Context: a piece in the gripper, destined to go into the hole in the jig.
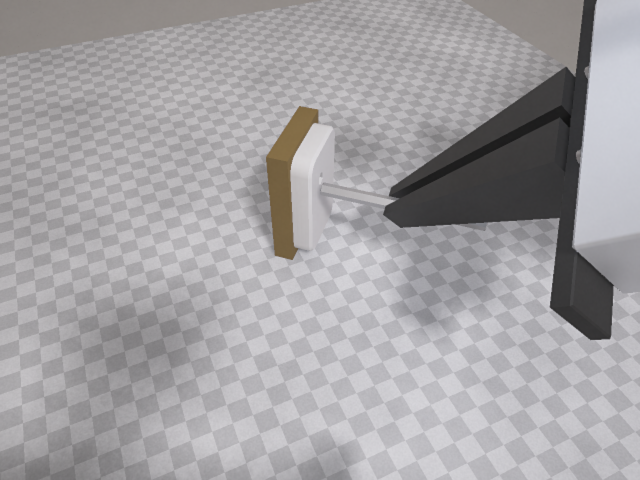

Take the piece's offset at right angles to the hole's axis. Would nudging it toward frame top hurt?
No
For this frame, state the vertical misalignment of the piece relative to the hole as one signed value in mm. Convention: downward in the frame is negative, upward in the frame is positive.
-4 mm
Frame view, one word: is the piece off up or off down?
down
